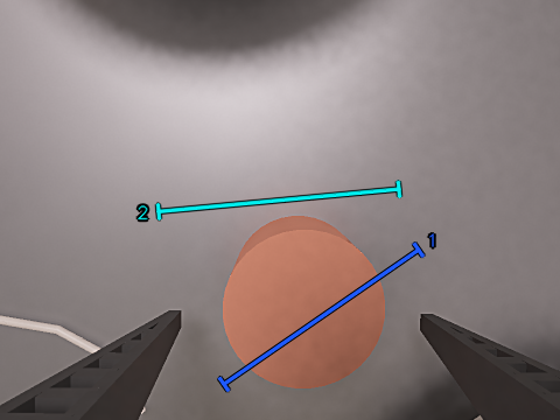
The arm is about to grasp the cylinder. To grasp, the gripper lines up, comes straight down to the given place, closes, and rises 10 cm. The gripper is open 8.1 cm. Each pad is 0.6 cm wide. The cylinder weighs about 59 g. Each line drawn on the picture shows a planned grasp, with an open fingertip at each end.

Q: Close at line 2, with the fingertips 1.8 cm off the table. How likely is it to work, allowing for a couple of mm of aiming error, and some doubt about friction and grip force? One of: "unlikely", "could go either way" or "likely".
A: unlikely
